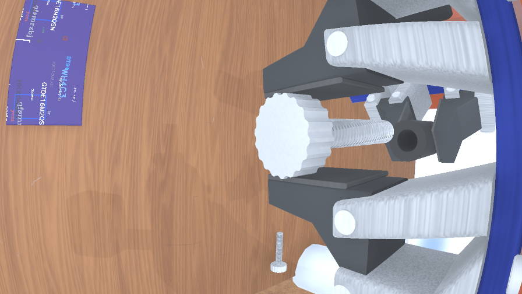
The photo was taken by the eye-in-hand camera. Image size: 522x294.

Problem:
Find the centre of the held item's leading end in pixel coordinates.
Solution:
(384, 131)
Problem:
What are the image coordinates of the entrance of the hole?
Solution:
(407, 140)
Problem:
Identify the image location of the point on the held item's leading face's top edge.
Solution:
(383, 120)
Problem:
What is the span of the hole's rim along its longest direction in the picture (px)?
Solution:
23
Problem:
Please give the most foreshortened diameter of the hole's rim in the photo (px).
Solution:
20
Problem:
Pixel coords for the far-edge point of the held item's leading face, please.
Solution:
(375, 132)
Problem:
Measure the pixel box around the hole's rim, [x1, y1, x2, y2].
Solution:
[397, 129, 417, 151]
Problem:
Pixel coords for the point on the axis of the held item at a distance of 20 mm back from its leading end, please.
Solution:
(352, 132)
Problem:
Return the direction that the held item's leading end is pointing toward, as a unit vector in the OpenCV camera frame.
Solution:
[0.80, -0.06, 0.59]
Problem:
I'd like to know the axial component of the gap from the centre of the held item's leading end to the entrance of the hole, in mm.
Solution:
16
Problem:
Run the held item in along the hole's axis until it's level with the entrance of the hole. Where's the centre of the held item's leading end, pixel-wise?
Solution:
(402, 130)
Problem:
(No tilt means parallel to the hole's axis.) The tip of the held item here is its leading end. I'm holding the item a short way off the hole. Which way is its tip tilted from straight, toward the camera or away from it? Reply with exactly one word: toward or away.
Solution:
toward
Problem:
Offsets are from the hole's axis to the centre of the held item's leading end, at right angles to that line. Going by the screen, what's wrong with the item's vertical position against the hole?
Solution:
It's high
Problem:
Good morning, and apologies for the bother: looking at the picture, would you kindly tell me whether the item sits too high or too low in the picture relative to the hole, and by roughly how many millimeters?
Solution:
Too high, by 4 mm
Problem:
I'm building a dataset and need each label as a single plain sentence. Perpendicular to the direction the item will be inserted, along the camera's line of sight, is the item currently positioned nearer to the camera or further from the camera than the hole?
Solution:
It is positioned further from the camera.
